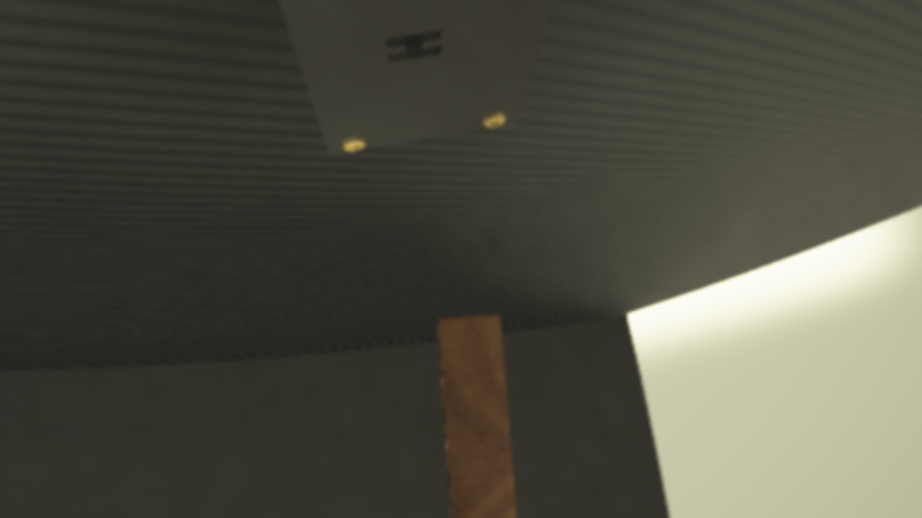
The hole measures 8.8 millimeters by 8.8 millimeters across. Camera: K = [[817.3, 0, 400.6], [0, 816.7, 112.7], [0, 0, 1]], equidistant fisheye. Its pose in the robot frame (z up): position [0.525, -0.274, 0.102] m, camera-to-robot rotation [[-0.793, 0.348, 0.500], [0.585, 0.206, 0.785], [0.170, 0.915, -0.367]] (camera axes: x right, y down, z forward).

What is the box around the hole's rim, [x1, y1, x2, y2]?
[385, 30, 441, 62]
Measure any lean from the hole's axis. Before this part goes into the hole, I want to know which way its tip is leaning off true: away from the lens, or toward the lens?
Away from the lens
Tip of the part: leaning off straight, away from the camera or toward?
Away
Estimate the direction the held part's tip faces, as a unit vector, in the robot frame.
[-0.06, 0.11, -0.99]
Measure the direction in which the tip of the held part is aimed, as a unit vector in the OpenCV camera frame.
[-0.06, -0.91, 0.42]
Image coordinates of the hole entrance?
(414, 47)
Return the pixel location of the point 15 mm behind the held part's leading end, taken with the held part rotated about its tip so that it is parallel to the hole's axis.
(487, 423)
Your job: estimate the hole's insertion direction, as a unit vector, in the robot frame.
[0.00, 0.00, -1.00]
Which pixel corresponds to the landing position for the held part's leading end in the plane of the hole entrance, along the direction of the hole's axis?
(413, 47)
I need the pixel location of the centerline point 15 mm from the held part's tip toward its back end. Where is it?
(475, 424)
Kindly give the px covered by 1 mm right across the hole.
6.3
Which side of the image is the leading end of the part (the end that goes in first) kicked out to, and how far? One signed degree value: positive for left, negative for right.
-6°
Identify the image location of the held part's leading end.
(467, 321)
